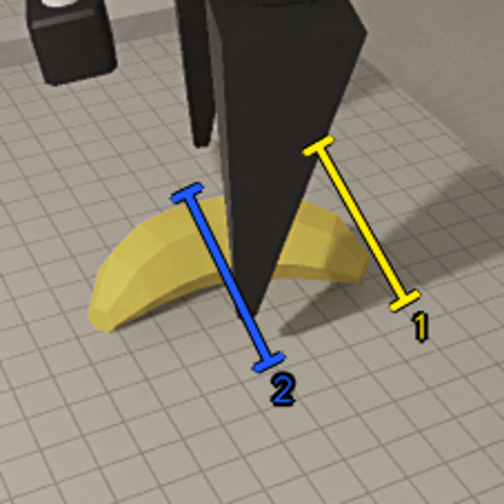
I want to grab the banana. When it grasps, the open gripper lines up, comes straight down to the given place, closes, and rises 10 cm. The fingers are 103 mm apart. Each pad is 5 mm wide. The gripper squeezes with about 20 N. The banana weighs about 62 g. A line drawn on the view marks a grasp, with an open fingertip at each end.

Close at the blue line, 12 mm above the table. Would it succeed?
Yes.
